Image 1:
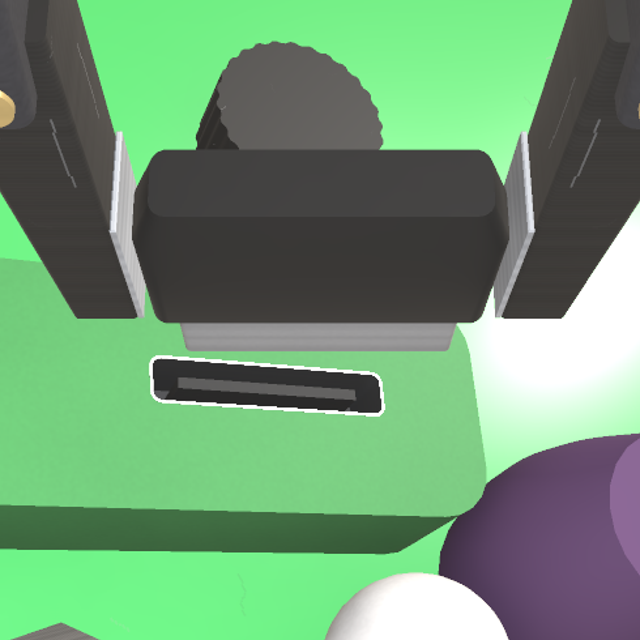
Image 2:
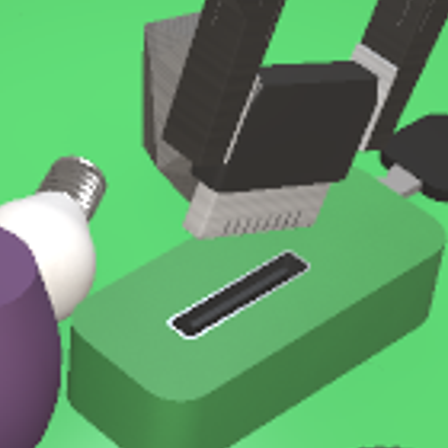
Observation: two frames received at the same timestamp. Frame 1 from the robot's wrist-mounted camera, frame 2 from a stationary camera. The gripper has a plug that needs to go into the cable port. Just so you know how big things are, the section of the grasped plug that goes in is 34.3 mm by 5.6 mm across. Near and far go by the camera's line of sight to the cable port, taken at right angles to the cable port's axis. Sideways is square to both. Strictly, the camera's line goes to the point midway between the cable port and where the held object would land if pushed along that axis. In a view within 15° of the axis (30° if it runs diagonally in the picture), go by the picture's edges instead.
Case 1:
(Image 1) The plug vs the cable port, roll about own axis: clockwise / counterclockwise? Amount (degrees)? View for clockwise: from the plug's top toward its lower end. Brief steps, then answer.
Across its lower end, its midline runs from [186, 332] to [448, 332]
Matched to the cable port, that would run from [186, 342] to [448, 323]
So it's rolled about 5° clockwise
=> 5° clockwise

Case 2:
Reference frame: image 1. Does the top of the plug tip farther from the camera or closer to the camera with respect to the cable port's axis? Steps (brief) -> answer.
Lower end at [317, 332]
30 mm back along its center line: [320, 208]
If it were straight, that would be at [419, 208]
The difference has a component of 51.7 px closer to the camera
At about 7.36 px/mm, that's 51.7 / 7.36 = 7.0 mm
Its top leans asin(7.0 / 30) = 13° that way, so its lower end points farther from the camera
=> closer

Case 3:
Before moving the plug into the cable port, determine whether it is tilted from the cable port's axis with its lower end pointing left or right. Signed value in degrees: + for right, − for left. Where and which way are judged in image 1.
+15

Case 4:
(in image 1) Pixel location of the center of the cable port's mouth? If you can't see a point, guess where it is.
[271, 386]

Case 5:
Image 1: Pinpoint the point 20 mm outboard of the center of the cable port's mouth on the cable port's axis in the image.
[321, 326]

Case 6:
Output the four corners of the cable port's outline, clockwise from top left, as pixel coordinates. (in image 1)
[152, 357], [378, 375], [382, 414], [153, 399]

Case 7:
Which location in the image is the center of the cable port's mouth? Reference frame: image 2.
[240, 294]

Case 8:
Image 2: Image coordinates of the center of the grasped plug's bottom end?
[248, 226]

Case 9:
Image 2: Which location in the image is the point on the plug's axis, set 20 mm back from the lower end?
[283, 139]

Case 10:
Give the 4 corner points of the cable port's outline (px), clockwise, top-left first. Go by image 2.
[167, 322], [288, 251], [310, 266], [189, 339]

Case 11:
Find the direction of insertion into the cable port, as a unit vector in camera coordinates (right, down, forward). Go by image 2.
[0.02, 0.72, 0.69]

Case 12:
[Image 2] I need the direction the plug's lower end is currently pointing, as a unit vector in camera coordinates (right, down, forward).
[-0.25, 0.84, 0.49]

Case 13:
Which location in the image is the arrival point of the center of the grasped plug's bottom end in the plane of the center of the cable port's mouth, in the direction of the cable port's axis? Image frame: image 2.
[239, 293]

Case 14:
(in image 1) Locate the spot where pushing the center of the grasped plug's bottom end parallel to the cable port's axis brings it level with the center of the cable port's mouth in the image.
[271, 388]
